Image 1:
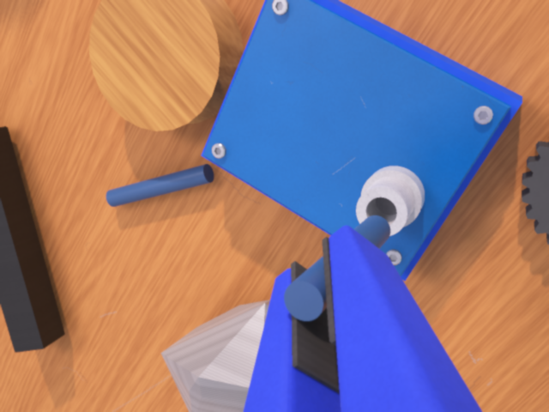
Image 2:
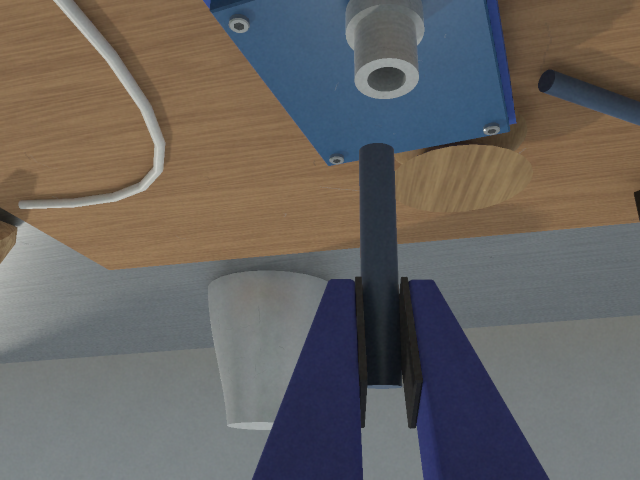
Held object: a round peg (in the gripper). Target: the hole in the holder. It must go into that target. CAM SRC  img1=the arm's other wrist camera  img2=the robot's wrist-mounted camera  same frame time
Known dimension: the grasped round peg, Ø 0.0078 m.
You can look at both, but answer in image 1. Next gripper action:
Swing the round peg's back end 3 degrees right and 3 degrees toward the bottom of the picture, pivoting on its leading end. Move the round peg 3 mm left and 1 mm toward the bottom of the picture. Then guide it straight in.

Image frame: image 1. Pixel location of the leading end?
[375, 229]

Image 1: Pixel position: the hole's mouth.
[381, 212]

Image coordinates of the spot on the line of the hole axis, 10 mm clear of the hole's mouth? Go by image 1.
[373, 222]

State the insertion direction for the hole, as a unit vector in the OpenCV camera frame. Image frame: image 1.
[0.37, -0.28, 0.89]

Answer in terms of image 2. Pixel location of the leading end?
[376, 151]

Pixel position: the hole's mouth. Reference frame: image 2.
[386, 79]

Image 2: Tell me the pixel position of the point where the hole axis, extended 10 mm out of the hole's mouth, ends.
[388, 115]

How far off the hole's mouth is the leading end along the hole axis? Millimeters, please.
20 mm

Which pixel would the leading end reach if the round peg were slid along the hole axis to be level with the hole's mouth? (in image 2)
[374, 77]

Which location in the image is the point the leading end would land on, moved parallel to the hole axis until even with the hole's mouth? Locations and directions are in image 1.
[391, 208]
